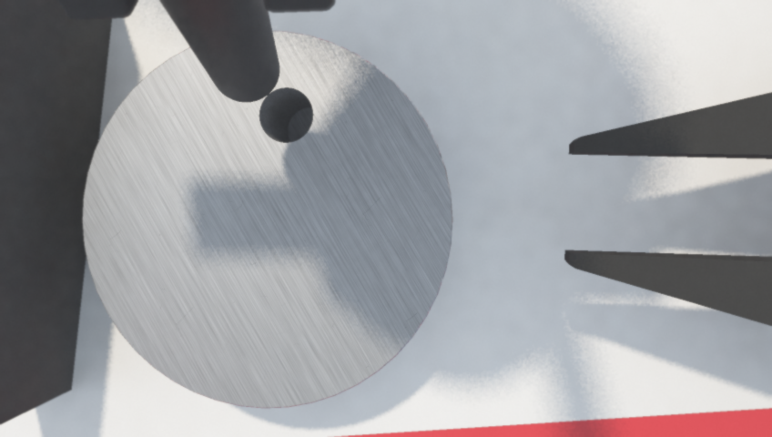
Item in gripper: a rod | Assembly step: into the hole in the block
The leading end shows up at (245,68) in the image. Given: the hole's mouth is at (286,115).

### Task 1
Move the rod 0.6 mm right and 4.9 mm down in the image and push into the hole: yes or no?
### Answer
No. Swing the rod's rear end 12° left and 3° down in the image, pivoting on its leading end. Then make that move, and slide it straight in.
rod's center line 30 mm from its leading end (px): (224,17)
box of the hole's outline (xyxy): [259, 87, 313, 142]
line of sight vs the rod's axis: 17°
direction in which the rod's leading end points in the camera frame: [-0.12, 0.03, 0.99]
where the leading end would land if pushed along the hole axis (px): (284,97)
